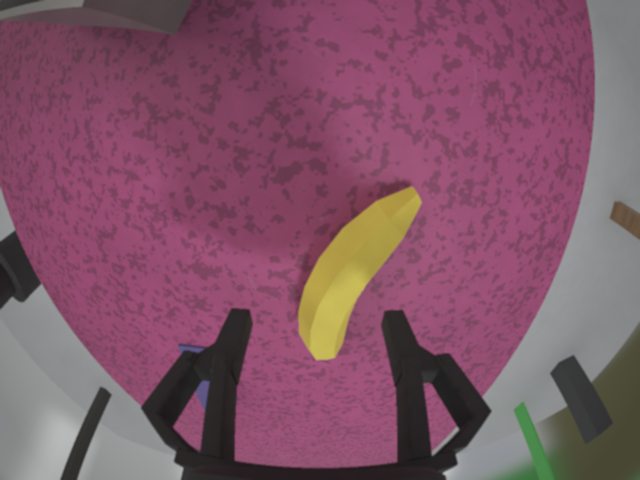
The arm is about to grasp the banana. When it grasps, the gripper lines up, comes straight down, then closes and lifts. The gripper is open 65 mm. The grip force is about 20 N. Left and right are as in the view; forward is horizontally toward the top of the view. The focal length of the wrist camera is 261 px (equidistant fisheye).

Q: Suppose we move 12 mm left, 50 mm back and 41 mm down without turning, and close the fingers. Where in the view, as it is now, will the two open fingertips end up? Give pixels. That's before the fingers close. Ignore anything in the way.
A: [258, 324] and [346, 326]

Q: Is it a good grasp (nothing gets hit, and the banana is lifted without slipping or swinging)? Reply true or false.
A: true

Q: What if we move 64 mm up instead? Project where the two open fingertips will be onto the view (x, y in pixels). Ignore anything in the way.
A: [222, 440] and [409, 442]

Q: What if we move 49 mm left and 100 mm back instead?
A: [216, 396] and [297, 404]
